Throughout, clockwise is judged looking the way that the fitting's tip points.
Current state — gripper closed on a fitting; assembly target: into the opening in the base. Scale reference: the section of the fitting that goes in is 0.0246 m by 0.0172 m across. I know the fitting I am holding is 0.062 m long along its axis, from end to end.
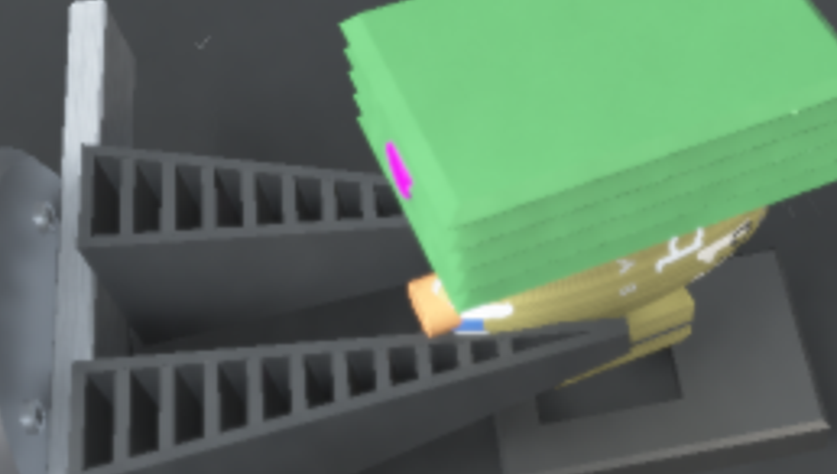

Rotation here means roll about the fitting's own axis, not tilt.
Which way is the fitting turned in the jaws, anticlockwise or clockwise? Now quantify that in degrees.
Anticlockwise, 16°
